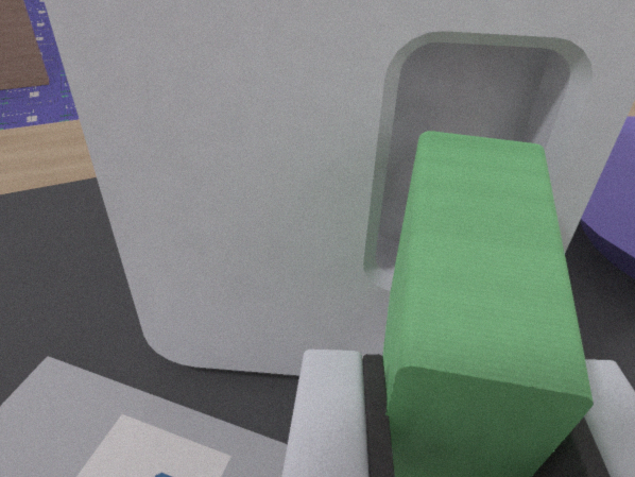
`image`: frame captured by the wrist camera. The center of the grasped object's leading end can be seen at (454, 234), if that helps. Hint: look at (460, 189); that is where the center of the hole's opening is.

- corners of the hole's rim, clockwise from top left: (405, 45), (586, 56), (499, 291), (372, 281)
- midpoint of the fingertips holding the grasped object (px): (451, 389)
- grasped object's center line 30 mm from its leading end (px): (452, 434)
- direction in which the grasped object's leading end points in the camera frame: [0.19, -0.70, 0.69]
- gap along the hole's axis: 4.0 mm
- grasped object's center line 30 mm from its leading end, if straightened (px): (491, 424)
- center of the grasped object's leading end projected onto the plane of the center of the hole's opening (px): (451, 217)
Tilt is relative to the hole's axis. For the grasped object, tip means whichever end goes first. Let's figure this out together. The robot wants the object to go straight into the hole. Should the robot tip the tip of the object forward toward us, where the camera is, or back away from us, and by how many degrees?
Back away from us, 3 degrees.
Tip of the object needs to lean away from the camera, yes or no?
Yes
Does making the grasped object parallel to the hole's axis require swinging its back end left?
no
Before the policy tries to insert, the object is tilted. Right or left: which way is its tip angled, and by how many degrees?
Right, 8 degrees
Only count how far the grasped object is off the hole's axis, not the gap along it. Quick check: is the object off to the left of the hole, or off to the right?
It's off to the left.
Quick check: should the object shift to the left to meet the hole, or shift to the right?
It should shift to the right.
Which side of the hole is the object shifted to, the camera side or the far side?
The far side, 4.8 mm.
